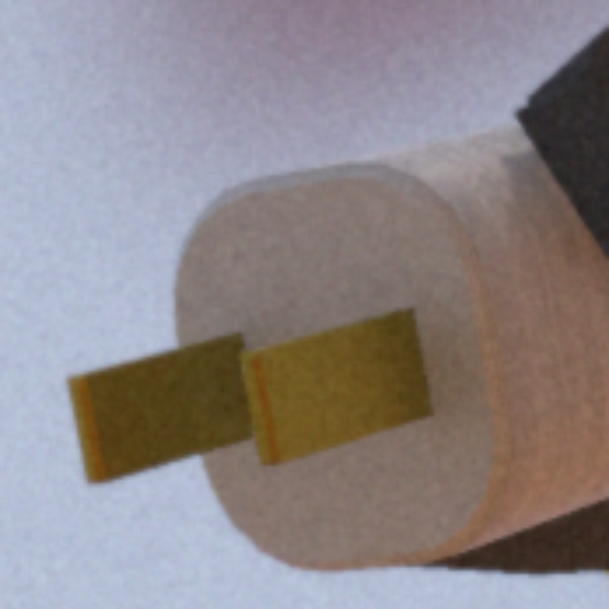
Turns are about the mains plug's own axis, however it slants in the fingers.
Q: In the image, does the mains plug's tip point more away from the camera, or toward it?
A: Toward

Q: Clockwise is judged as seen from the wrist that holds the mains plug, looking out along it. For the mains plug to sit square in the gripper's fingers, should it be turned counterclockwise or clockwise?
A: Clockwise

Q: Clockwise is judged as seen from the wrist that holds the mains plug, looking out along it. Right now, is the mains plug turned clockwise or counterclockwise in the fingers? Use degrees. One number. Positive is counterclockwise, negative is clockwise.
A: +27
